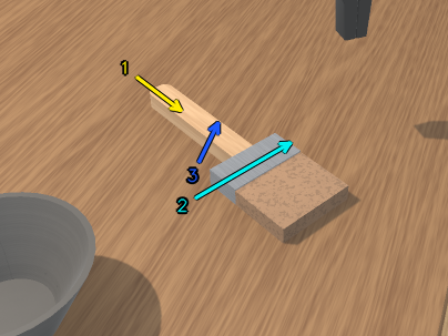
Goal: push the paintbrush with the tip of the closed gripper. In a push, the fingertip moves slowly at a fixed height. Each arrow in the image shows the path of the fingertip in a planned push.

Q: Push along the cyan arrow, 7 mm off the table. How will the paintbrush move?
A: It slides, and turns counterclockwise by about 20° (seen from above).
